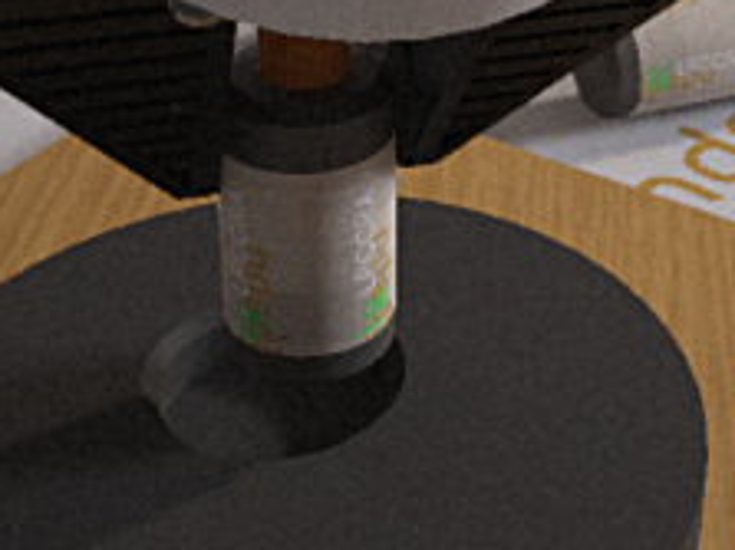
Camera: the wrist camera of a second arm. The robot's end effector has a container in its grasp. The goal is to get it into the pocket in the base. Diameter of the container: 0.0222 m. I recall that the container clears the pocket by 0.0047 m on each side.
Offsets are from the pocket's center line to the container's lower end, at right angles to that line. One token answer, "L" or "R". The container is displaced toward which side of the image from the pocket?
R
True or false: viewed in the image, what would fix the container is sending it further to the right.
False
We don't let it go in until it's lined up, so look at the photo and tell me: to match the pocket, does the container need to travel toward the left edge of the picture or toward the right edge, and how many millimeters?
Toward the left edge, 5.0 mm
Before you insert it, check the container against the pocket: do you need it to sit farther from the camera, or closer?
Farther
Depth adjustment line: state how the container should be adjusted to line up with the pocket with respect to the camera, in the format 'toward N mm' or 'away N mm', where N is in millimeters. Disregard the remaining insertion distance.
away 3.1 mm
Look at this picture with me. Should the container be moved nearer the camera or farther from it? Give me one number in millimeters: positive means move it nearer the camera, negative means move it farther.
-3.1 mm
